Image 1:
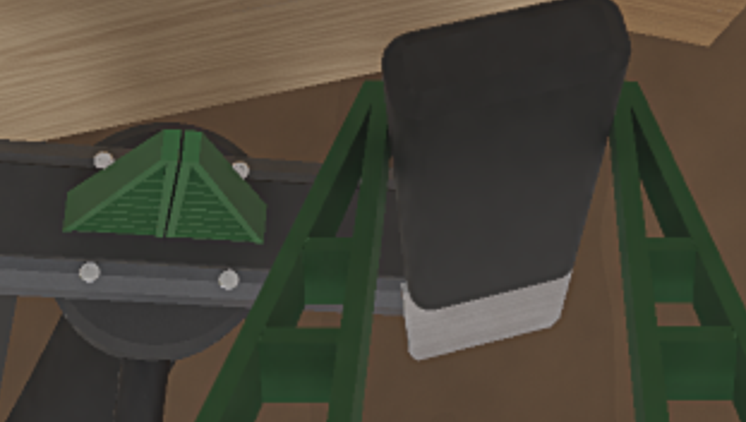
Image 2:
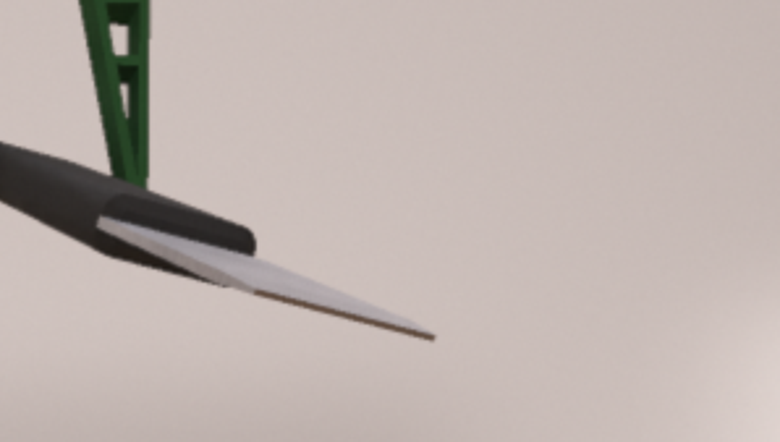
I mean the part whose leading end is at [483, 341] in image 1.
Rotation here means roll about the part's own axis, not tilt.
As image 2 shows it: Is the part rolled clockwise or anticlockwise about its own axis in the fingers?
Clockwise

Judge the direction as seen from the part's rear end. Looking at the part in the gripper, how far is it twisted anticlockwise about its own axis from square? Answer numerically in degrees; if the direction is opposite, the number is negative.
14.2
